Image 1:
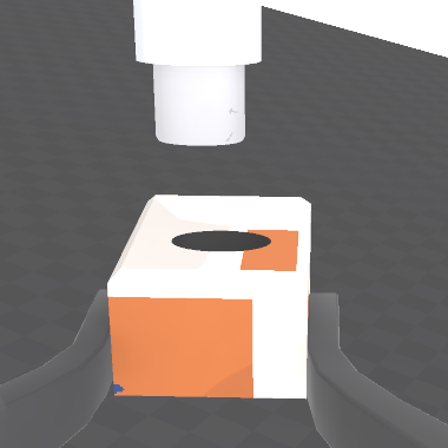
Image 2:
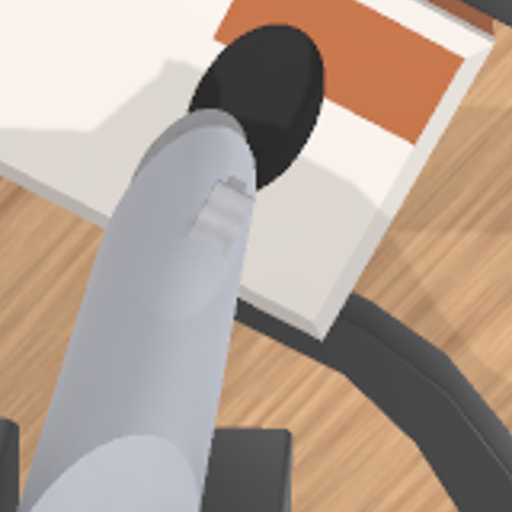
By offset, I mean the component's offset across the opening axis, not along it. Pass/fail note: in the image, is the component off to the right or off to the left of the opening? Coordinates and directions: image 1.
Off to the left
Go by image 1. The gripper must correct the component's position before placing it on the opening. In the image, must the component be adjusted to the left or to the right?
To the right
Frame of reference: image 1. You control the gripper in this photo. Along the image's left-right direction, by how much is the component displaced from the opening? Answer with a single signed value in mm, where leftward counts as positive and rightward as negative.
+2 mm
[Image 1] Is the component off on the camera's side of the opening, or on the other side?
the other side
